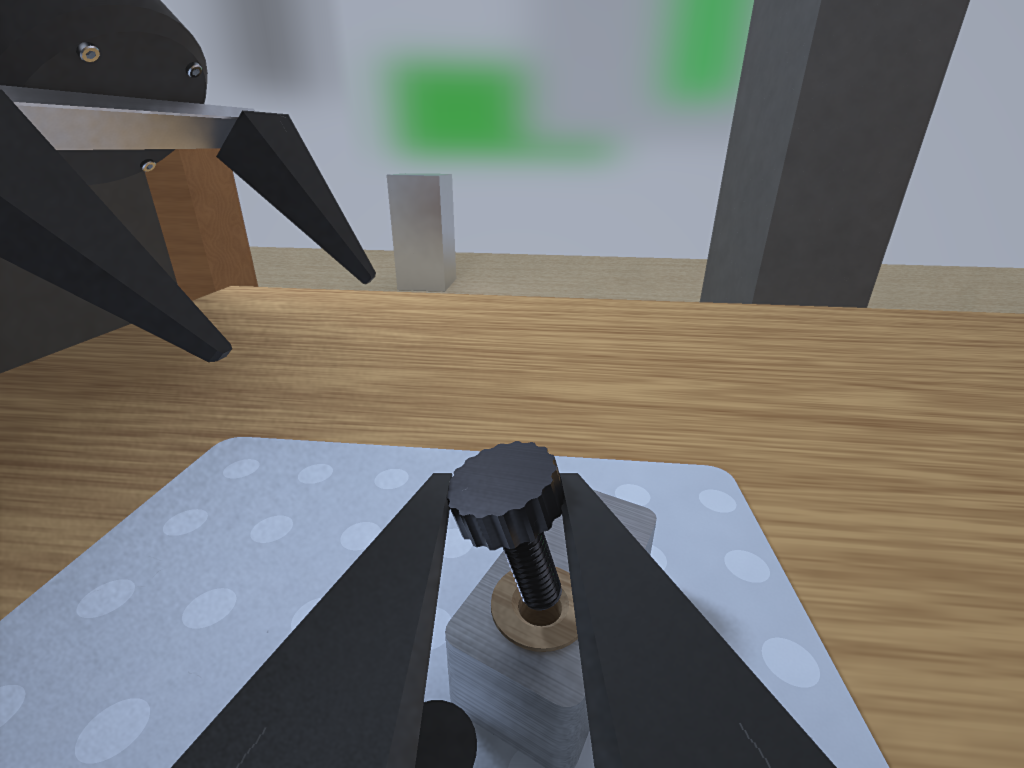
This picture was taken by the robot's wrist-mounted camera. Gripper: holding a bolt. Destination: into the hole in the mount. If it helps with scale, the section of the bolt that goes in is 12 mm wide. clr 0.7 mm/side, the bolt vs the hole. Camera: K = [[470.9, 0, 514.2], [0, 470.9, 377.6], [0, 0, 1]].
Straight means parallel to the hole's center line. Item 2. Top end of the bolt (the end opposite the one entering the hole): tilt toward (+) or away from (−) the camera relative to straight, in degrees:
2°
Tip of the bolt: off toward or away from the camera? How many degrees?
Away, 2°
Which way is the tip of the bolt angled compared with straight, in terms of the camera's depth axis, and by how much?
Away from the camera, 2°
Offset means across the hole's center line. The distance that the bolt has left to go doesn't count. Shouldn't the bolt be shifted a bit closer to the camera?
No
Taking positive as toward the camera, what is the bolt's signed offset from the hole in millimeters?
+4.0 mm
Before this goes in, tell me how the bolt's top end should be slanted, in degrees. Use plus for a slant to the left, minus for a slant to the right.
-16°
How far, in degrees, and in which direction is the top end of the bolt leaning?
16° to the left
